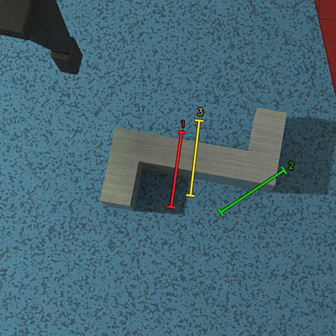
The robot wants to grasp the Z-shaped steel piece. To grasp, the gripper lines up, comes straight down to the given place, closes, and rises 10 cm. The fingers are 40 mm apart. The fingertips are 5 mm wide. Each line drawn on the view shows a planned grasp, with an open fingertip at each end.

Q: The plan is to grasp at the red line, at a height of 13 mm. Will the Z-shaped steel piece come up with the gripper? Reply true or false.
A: true
